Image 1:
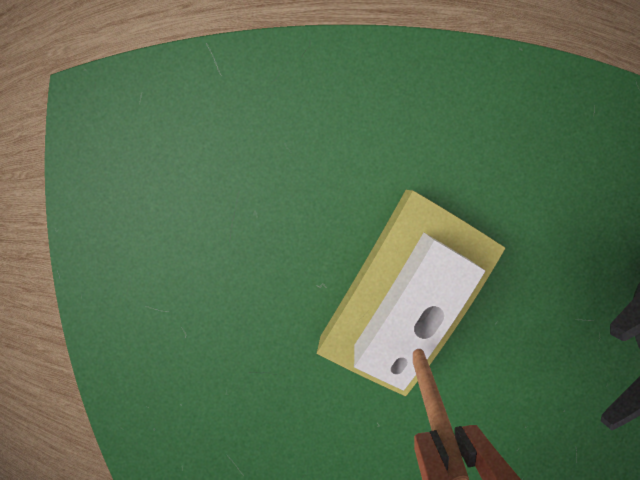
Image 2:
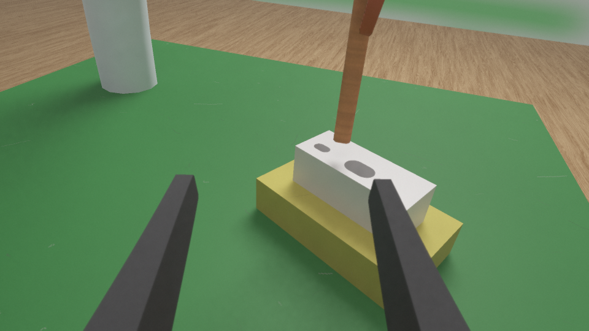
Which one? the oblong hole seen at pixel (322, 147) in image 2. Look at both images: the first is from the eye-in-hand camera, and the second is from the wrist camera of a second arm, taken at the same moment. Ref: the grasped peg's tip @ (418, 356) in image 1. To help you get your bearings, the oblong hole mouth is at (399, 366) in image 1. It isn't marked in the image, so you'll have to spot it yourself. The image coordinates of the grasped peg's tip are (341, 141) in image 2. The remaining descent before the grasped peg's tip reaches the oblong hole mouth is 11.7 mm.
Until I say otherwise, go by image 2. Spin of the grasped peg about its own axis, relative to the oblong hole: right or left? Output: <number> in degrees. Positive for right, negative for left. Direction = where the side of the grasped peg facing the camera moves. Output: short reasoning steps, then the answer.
Across its tip, its midline runs from (334, 139) to (349, 142)
Matched to the oblong hole, that would run from (335, 138) to (347, 144)
So it's rolled about 33° right
Answer: 33
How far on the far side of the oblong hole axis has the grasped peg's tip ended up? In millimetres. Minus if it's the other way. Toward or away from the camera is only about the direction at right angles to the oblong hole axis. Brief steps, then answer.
Image 2: tip at (341, 141), oblong hole at (322, 147)
Image 1: tip at (418, 356), oblong hole at (399, 366)
Let g be the gap along the axis, d the offset away from image 2's camera, and s the offset to the right in image 2
s ≈ 11.0 mm
In image 2 it looks 5.3 mm out along the axis: 0.86 g + 0.52 d - 0.01 s = 5.3
In image 1 it looks 10.2 mm across the axis (right is positive): -0.99 d + 0.13 s = 10.2
Solving: g = 11.6 mm, d = -8.9 mm
Answer: -8.9
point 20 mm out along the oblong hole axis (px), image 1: (403, 386)
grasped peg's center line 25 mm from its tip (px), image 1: (426, 383)
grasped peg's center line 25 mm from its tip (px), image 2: (348, 101)
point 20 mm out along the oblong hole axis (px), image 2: (325, 119)
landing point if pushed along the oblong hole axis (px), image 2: (338, 158)
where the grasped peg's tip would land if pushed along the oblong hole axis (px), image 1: (414, 346)
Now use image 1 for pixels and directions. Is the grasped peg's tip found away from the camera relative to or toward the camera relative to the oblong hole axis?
toward
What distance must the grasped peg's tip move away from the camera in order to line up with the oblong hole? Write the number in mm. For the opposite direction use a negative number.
9.2
